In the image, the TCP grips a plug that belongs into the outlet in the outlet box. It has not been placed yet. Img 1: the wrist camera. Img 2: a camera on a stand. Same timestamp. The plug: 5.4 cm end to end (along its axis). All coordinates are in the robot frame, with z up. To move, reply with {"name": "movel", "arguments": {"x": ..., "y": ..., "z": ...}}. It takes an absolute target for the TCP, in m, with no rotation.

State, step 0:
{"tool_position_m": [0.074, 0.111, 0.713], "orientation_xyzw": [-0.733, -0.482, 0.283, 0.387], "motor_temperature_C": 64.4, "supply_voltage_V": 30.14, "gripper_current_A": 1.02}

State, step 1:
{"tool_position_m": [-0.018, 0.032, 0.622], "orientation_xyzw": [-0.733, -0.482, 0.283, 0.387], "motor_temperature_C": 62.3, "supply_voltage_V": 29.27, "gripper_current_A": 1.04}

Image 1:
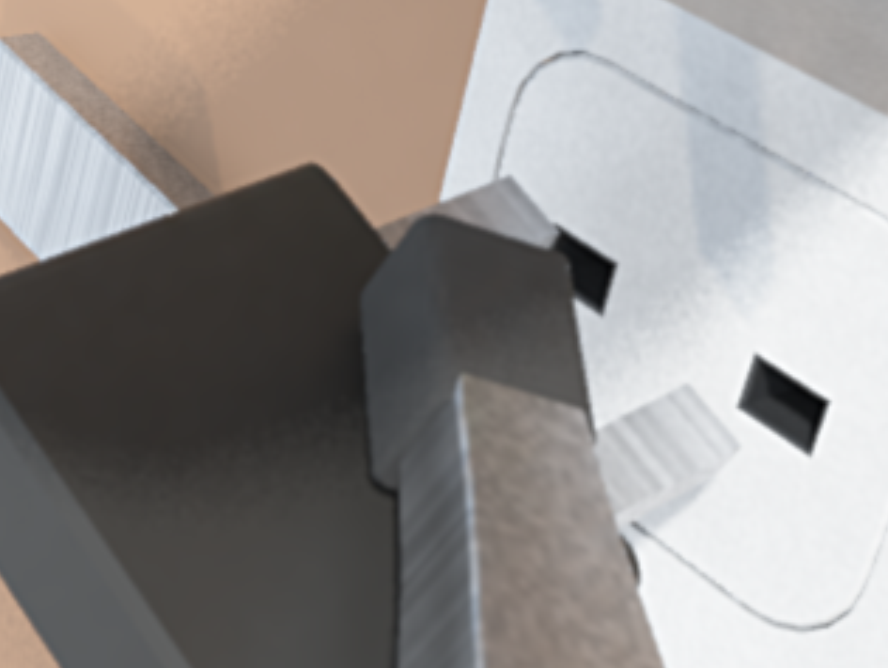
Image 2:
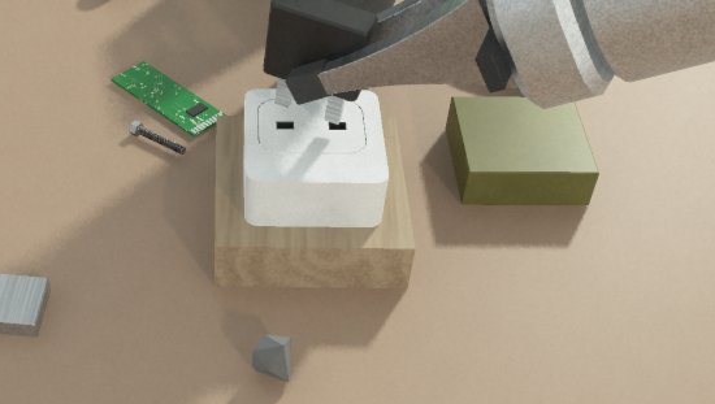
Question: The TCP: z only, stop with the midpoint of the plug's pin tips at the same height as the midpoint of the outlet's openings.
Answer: {"name": "movel", "arguments": {"x": -0.018, "y": 0.032, "z": 0.616}}
